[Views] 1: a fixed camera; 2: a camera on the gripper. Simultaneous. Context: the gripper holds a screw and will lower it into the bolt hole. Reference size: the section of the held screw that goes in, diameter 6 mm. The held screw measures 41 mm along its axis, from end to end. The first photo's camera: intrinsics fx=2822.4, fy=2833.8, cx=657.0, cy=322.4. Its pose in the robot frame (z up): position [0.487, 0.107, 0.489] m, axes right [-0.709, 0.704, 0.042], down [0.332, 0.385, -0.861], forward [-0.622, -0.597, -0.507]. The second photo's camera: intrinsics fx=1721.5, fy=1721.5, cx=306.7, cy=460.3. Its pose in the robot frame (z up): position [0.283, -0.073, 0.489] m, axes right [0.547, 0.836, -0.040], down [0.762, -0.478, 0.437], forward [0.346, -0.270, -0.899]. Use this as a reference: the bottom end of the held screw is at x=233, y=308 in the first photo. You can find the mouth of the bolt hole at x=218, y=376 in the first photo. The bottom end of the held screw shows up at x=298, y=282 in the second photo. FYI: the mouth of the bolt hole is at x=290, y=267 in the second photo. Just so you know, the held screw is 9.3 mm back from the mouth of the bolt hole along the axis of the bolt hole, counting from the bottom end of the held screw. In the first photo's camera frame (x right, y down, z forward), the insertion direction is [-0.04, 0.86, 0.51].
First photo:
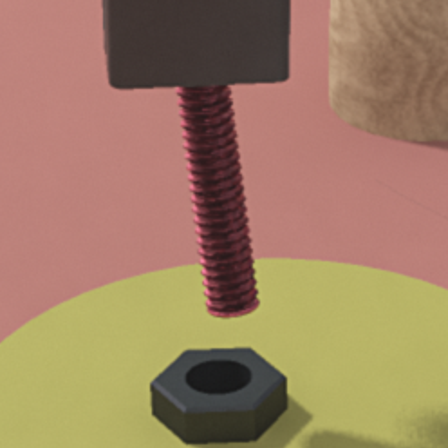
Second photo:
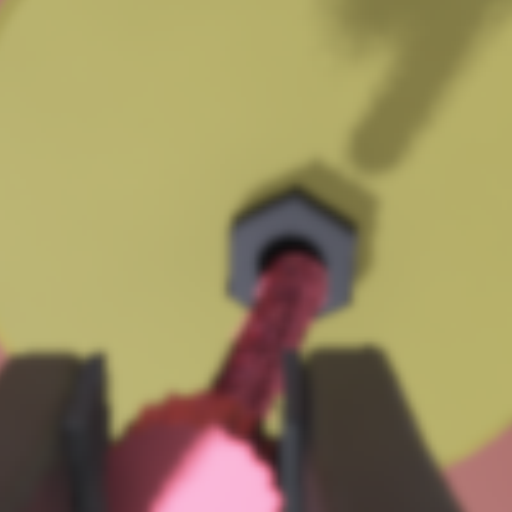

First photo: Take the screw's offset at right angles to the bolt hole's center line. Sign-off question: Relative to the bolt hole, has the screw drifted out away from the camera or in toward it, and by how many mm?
In toward the camera, 1 mm

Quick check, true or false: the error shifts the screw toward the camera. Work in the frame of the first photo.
True

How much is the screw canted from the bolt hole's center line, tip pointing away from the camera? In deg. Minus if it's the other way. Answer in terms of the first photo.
-9

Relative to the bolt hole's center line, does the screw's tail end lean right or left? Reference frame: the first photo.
left

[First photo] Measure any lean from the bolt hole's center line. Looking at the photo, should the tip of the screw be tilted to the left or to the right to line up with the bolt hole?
To the left.
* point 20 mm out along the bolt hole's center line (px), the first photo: x=211, y=218
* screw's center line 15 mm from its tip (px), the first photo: x=215, y=178
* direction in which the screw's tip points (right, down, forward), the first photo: [0.07, 0.92, 0.38]
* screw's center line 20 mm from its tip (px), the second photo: x=251, y=376
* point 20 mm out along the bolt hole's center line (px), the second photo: x=280, y=341
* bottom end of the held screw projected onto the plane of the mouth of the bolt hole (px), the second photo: x=302, y=250
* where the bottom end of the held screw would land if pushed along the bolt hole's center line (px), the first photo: x=236, y=381

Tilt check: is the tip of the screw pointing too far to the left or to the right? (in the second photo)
right

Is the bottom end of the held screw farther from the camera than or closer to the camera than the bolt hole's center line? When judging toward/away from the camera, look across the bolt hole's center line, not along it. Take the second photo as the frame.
closer
